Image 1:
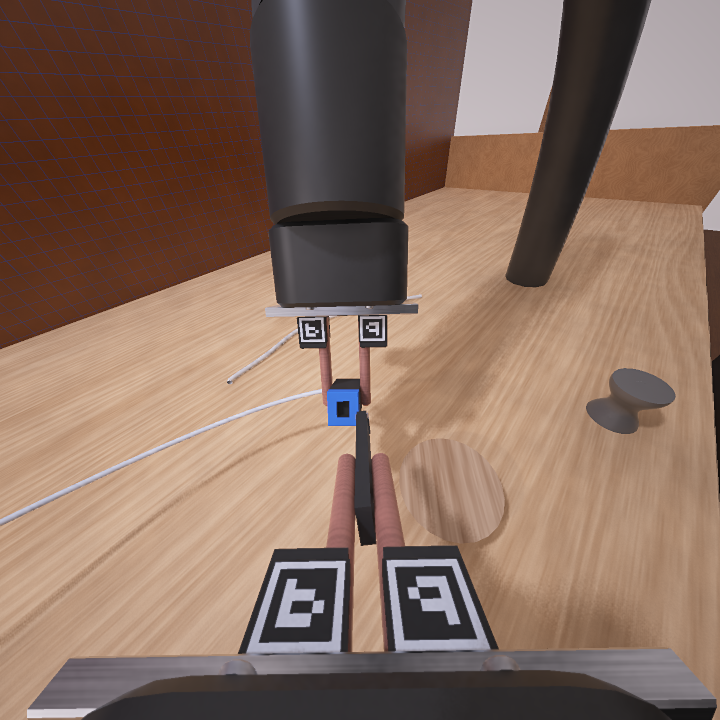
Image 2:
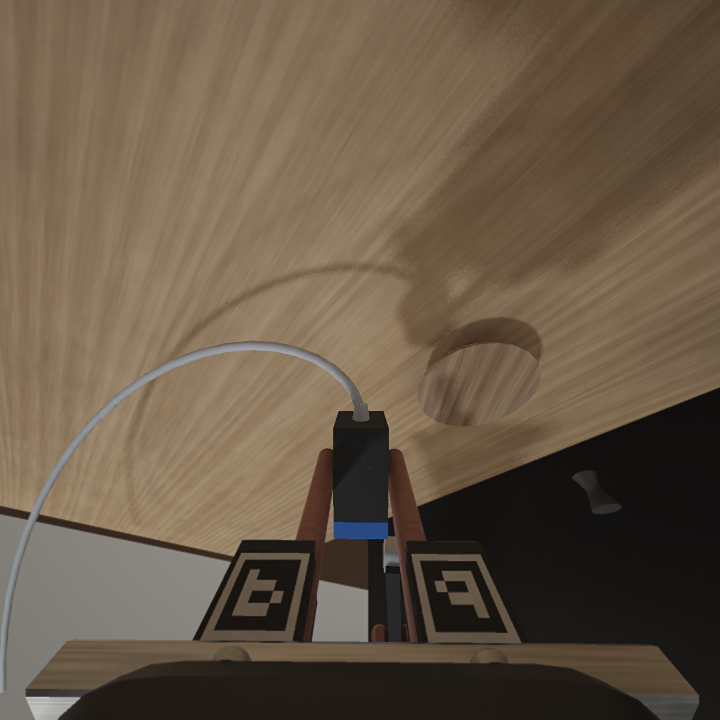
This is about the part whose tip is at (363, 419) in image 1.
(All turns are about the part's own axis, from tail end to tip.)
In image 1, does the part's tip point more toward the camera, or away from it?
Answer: away
